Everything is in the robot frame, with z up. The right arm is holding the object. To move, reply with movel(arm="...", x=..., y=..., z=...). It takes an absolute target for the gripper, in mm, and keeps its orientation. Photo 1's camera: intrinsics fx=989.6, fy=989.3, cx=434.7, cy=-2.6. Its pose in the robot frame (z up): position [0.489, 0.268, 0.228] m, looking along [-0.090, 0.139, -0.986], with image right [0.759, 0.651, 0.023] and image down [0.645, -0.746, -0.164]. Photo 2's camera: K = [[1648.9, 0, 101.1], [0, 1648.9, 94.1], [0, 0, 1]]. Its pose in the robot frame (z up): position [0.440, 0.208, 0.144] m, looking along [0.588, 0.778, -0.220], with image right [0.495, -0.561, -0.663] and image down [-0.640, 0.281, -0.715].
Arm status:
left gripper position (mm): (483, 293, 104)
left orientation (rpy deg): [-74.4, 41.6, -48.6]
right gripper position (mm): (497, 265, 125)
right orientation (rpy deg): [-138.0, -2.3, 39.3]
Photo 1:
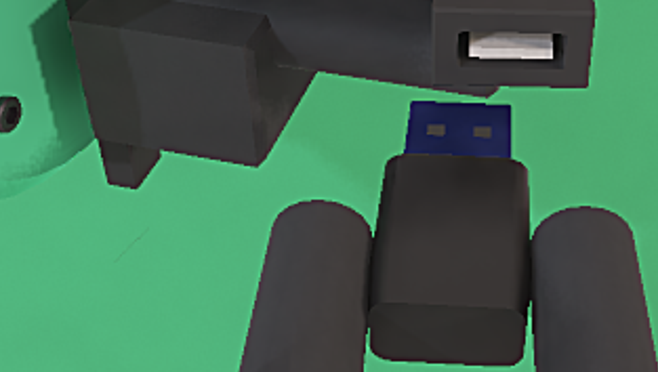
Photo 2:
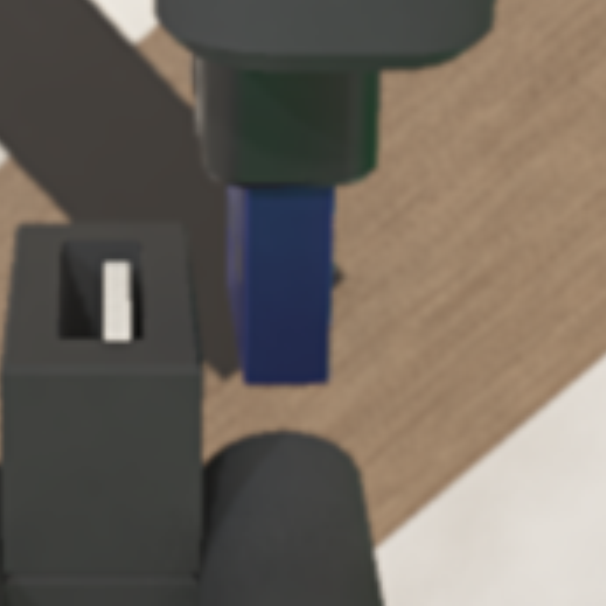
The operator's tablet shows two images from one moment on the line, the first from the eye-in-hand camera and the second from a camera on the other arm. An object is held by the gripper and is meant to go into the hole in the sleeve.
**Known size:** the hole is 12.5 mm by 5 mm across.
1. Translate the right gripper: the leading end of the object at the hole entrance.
movel(arm="right", x=497, y=274, z=131)
